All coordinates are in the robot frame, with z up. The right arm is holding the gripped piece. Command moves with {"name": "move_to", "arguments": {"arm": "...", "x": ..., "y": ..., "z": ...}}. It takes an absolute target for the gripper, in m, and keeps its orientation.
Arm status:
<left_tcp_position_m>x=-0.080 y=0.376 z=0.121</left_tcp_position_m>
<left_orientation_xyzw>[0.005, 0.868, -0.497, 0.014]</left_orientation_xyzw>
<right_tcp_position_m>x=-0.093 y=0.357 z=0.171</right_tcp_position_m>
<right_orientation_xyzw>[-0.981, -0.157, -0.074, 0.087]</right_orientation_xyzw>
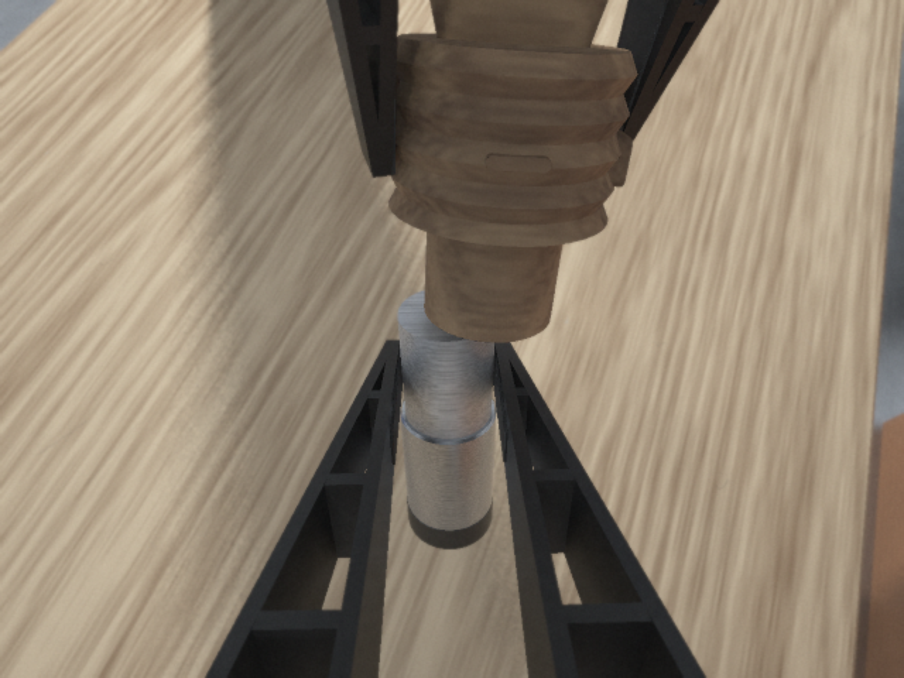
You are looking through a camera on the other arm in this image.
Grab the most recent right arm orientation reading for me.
[-0.981, -0.157, -0.074, 0.087]
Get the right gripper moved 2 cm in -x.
{"name": "move_to", "arguments": {"arm": "right", "x": -0.113, "y": 0.357, "z": 0.171}}
